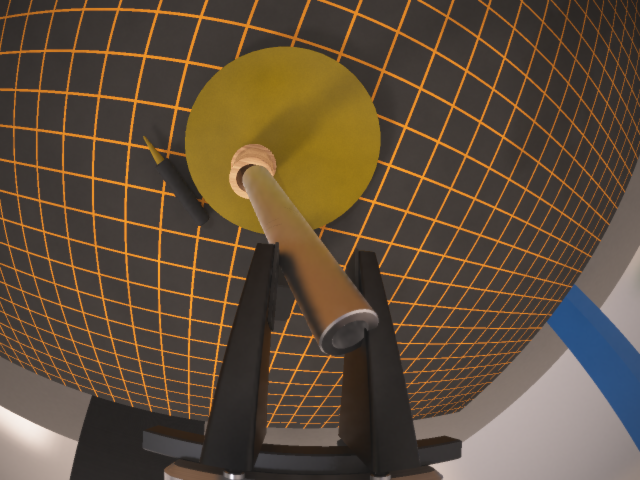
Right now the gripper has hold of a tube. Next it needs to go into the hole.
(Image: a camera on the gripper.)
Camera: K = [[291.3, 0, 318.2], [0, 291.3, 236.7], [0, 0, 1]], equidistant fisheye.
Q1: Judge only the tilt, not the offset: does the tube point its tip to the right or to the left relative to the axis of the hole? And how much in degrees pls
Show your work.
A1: Tip at [256, 179]
50 mm back along its center line: [281, 222]
If it were straight, that would be at [251, 223]
The difference has a component of 29.9 px to the right
At about 2.7 px/mm, that's 29.9 / 2.7 = 11.1 mm
Its rear end leans asin(11.1 / 50) = 13° that way, so its tip points to the left
=> left, 13 degrees

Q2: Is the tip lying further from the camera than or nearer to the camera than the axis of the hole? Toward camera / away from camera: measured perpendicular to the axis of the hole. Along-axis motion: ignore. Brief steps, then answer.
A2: Tip at [256, 179], hole at [251, 178]
Gap along the axis ≈ 8.7 mm
Pushed straight in, it lands at [257, 173]
Its miss has a component of 5.6 px nearer to the camera
Scale that way ≈ 1.72 px/mm
Offset = 5.6 / 1.72 = 3.3 mm
=> nearer
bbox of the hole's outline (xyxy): [236, 164, 266, 193]
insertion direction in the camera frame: [-0.16, -0.50, 0.85]
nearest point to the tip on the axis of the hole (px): [250, 184]
